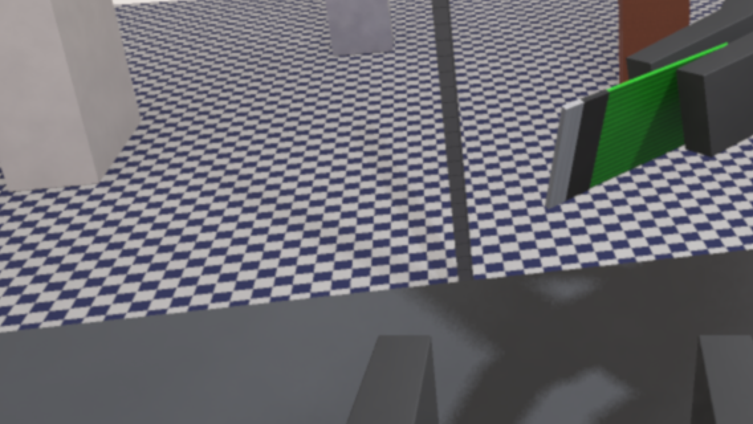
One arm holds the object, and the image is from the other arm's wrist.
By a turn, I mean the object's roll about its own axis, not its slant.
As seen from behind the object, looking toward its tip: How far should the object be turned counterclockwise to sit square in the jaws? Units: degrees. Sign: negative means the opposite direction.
-22
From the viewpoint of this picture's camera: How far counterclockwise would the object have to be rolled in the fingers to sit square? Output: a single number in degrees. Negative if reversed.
22
